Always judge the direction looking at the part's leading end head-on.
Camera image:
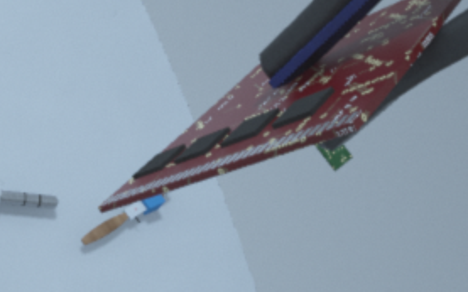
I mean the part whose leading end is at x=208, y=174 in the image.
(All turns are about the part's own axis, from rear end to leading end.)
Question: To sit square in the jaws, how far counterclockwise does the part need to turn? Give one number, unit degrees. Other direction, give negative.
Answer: 18
